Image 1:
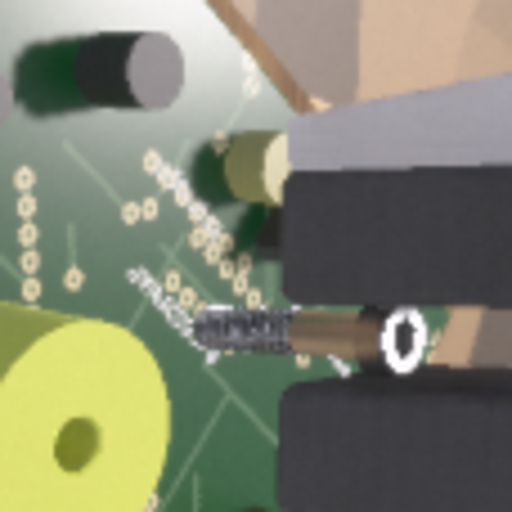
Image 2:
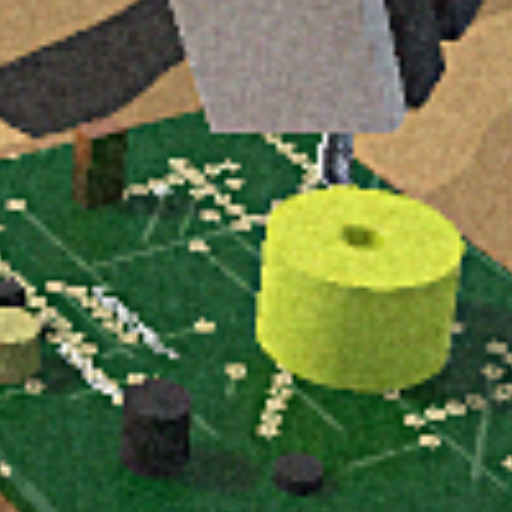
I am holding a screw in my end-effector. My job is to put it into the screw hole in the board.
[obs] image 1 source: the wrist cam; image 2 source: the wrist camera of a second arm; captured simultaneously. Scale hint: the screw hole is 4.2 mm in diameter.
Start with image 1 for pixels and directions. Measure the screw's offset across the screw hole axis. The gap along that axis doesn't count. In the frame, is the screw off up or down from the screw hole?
up
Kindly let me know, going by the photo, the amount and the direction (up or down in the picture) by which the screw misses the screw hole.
Up, 10.4 mm
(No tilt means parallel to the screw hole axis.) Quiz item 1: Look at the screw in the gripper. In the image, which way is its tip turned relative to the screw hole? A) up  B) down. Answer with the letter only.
B
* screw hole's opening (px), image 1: (78, 445)
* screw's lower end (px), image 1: (207, 327)
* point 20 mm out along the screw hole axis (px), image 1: (268, 505)
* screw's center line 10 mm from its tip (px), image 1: (314, 333)
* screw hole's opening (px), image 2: (364, 236)
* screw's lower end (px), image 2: (334, 177)
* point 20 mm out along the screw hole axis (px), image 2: (386, 53)
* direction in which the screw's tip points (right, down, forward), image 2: [0.05, 0.85, 0.53]
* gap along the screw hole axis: 11.8 mm
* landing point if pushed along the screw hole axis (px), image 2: (322, 286)
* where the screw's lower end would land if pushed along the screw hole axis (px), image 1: (97, 305)
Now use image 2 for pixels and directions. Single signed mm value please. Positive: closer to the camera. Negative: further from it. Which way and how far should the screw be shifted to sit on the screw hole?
-10.0
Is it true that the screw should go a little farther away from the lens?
Yes
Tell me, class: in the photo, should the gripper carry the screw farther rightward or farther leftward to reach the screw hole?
It should carry it farther rightward.
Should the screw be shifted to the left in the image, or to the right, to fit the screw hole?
It should be shifted to the right.
